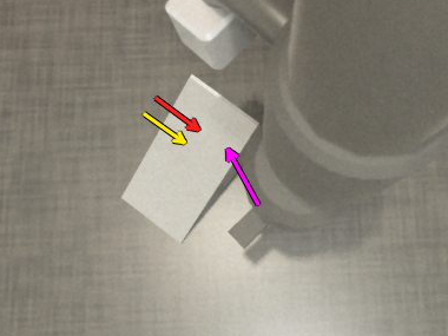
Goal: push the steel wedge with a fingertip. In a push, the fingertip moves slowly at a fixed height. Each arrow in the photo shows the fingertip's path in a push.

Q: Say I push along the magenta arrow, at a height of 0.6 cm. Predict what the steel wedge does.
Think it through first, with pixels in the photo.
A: The push goes from (257, 203) to (228, 149).
In the photo, it goes mostly up.
The center of mass is at (200, 150). Projected to the push's height, it's at (201, 154).
The push's line passes right of the center of mass.
Pushing up, right of the center of mass, turns it counterclockwise.
Answer: It slides, and turns counterclockwise by about 10° (seen from above).
